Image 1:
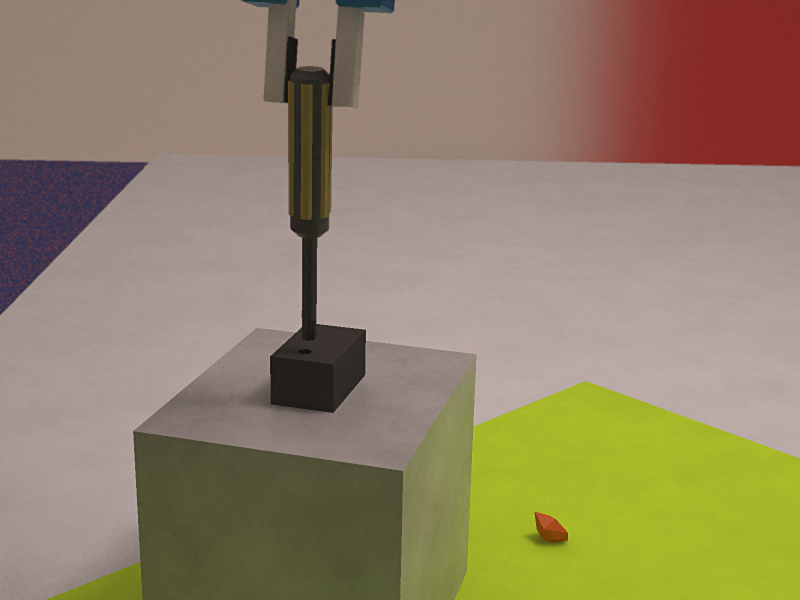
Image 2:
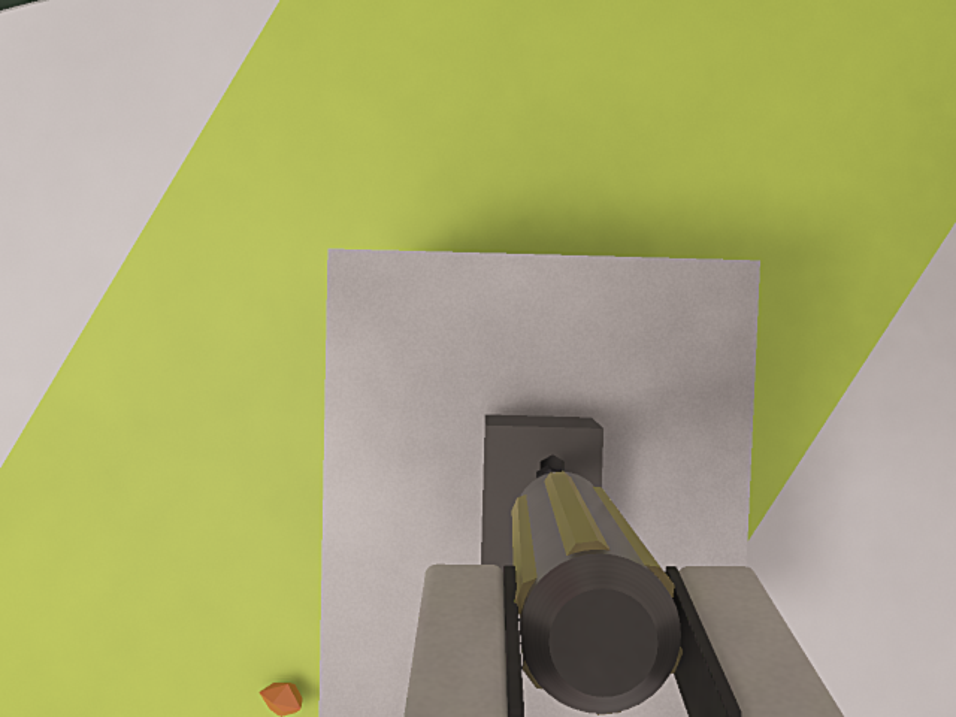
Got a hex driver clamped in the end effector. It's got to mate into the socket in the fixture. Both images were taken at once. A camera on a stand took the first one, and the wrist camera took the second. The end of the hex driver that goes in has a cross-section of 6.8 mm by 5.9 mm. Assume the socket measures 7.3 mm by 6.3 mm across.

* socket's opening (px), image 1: (304, 351)
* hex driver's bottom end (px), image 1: (309, 338)
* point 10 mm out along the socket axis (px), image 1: (304, 331)
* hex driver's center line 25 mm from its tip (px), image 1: (309, 288)
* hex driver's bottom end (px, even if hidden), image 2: (547, 478)
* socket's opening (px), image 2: (552, 468)
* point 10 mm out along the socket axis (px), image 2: (555, 475)
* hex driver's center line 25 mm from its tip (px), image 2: (553, 493)
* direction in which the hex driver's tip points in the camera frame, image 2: [0.04, 0.00, 1.00]
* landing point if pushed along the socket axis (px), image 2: (546, 473)
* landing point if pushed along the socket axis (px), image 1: (309, 351)
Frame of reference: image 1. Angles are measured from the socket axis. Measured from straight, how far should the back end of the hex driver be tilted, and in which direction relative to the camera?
3.5°, away from the camera
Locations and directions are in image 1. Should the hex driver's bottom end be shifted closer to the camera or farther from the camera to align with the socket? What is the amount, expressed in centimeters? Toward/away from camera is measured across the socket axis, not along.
0.08 cm closer
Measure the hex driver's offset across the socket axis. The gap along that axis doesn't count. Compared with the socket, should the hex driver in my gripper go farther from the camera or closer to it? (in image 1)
It should go closer to the camera.
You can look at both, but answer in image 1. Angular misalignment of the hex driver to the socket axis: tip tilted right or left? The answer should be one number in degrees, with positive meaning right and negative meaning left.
-0.5
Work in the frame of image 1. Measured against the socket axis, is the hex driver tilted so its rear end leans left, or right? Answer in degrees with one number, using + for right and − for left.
0.5
